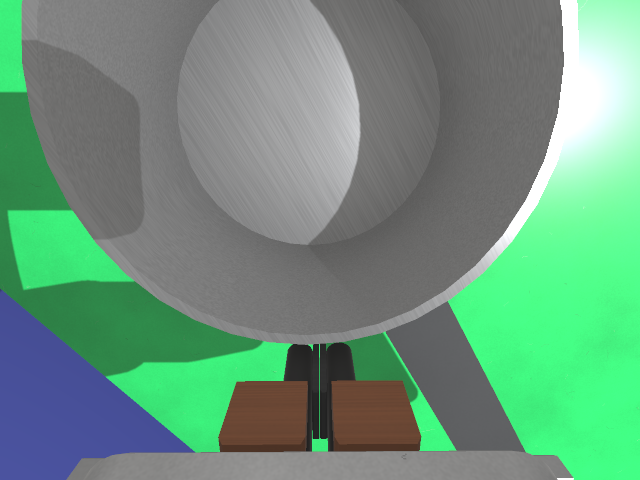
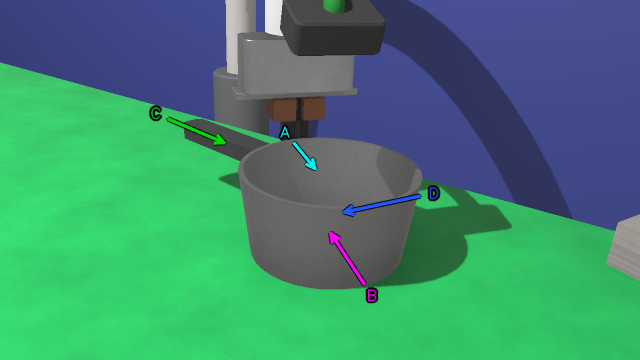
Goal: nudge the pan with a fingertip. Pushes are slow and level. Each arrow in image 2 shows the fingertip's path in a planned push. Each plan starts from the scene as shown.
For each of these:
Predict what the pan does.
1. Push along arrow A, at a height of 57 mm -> It slides along with almost no turn.
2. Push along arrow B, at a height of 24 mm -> It slides along with almost no turn.
